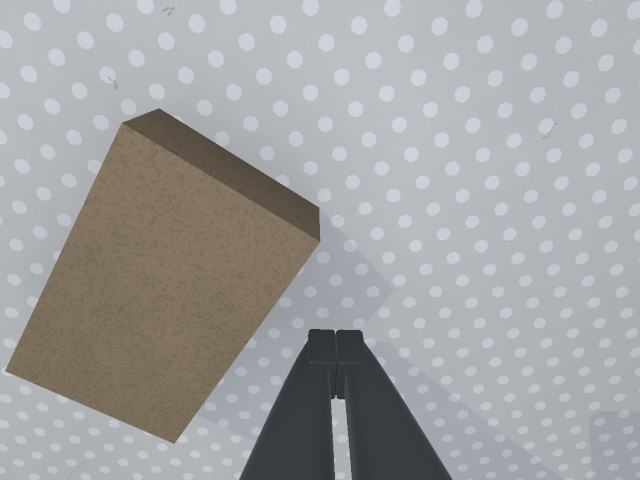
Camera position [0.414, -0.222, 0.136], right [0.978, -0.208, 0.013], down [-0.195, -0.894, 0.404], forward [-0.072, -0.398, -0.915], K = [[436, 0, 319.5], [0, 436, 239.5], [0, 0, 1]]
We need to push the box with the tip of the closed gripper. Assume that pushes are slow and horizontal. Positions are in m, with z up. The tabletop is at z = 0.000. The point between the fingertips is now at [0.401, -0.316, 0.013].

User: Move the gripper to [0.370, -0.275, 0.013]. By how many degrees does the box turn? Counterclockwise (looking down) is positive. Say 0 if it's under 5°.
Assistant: 27

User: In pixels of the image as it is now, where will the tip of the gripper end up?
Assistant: [211, 259]

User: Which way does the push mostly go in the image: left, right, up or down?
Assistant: left

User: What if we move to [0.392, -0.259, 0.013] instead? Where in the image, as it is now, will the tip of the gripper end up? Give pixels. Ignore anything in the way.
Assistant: [265, 199]
